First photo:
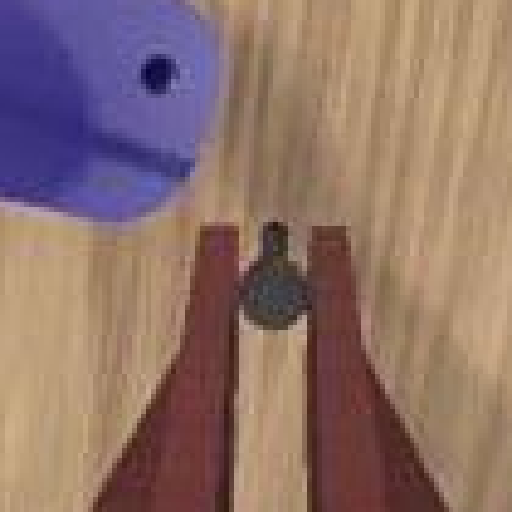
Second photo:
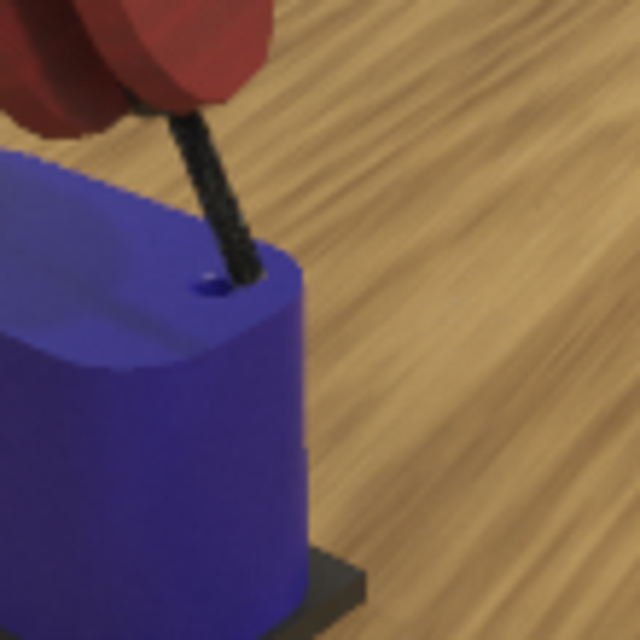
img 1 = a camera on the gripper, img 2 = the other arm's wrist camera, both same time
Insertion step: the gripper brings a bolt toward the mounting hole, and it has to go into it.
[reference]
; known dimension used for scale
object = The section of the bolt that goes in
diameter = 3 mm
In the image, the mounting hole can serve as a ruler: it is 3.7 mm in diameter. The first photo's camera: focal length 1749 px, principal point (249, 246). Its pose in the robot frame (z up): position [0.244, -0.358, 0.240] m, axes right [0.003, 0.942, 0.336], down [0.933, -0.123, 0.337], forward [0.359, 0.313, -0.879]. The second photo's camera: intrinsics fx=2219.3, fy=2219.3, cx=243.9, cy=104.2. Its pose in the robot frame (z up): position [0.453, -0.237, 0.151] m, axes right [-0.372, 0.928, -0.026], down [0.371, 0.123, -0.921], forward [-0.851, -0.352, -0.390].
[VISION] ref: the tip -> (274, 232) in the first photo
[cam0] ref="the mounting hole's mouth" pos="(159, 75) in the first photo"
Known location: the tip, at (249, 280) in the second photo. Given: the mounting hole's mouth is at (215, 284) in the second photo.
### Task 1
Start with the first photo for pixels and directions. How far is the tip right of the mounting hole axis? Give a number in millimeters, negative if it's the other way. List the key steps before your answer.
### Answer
Tip at (274, 232), mounting hole at (159, 75)
Gap along the axis ≈ 9.9 mm
Pushed straight in, it lands at (244, 203)
Its miss has a component of 84.2 px right
Scale that way ≈ 8.53 px/mm
Offset = 84.2 / 8.53 = 9.9 mm
Answer: 9.9
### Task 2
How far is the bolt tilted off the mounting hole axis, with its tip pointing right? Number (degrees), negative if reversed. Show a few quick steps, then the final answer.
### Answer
Tip at (274, 232)
10 mm back along its center line: (273, 266)
If it were straight, that would be at (307, 264)
The difference has a component of 31.8 px left
At about 9.02 px/mm, that's 31.8 / 9.02 = 3.5 mm
Its tail end leans asin(3.5 / 10) = 20° that way, so its tip points right
Answer: 20
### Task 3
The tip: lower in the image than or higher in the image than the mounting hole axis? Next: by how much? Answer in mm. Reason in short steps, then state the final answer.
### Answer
Tip at (274, 232), mounting hole at (159, 75)
Gap along the axis ≈ 9.9 mm
Pushed straight in, it lands at (244, 203)
Its miss has a component of 137.2 px down in the image
Scale that way ≈ 8.6 px/mm
Offset = 137.2 / 8.6 = 16.0 mm
Answer: Lower, 16.0 mm
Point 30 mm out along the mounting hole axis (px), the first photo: (251, 155)
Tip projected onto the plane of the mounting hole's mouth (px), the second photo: (252, 392)
